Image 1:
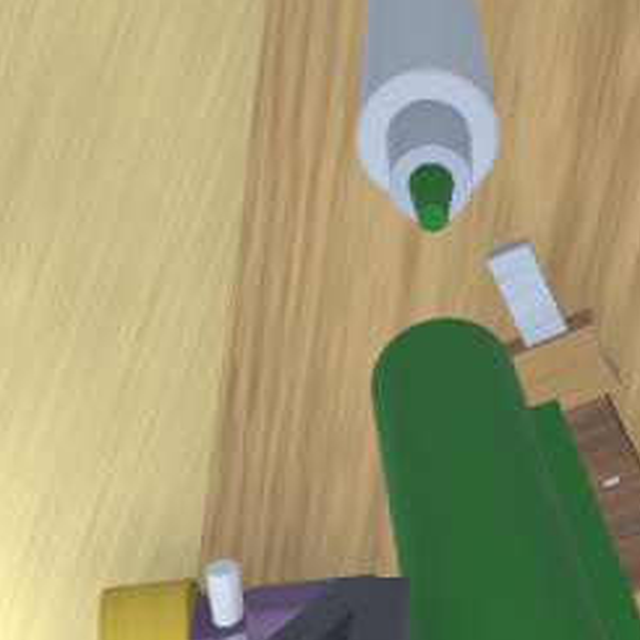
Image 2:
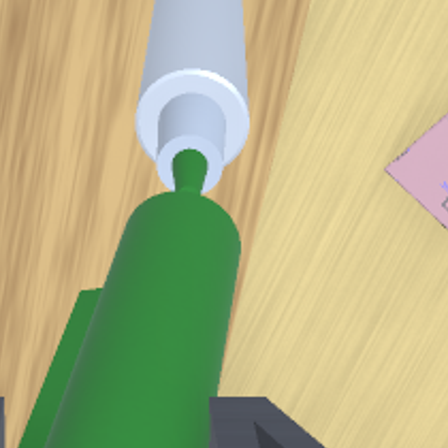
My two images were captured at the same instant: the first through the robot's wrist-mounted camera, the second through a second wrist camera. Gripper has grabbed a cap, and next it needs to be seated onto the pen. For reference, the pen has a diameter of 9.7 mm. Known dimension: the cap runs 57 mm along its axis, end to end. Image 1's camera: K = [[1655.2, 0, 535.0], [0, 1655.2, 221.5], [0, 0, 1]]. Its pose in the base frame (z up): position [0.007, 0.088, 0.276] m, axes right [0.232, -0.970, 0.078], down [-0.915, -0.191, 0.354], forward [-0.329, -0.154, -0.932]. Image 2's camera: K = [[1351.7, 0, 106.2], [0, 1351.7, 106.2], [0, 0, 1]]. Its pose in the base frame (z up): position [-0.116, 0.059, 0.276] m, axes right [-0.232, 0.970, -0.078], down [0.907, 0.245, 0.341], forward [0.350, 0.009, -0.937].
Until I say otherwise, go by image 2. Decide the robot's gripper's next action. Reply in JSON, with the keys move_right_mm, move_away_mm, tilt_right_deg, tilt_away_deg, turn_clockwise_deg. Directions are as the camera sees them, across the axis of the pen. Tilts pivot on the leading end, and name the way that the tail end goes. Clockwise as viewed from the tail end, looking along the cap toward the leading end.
{"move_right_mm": 0.4, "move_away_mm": 5.6, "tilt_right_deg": 5, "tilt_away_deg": 0, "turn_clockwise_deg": 0}
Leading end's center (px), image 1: (443, 383)
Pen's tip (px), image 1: (433, 218)
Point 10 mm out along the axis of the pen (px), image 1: (435, 256)
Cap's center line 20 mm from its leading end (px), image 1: (473, 501)
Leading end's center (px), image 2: (181, 244)
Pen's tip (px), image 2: (188, 196)
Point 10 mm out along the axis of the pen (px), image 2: (186, 231)
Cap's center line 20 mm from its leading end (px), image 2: (157, 336)
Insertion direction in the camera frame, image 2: [0.08, -0.34, 0.94]
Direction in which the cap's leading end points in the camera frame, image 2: [0.16, -0.33, 0.93]
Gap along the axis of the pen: 25.4 mm
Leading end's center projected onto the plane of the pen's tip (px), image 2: (187, 154)
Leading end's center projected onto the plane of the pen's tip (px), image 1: (436, 271)
